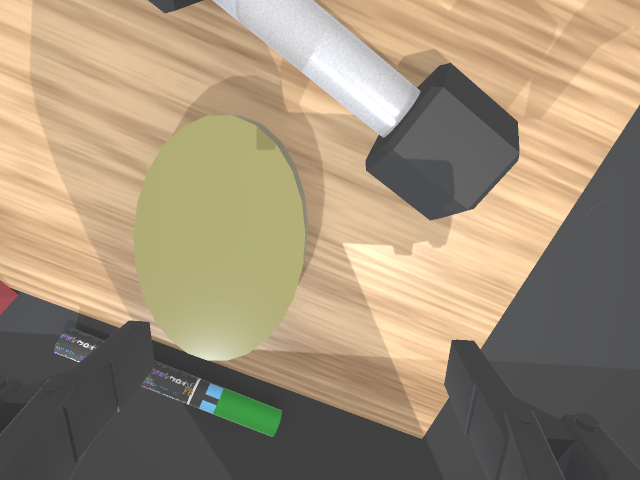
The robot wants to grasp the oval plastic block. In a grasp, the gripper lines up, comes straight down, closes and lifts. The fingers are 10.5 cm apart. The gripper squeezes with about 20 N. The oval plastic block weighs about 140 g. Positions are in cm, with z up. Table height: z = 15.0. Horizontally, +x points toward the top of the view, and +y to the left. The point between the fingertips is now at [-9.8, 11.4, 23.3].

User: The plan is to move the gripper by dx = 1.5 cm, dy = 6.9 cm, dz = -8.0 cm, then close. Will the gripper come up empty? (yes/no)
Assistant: yes

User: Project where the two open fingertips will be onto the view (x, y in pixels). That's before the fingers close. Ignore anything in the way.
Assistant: [95, 235] and [282, 245]

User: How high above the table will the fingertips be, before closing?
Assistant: 0.3 cm
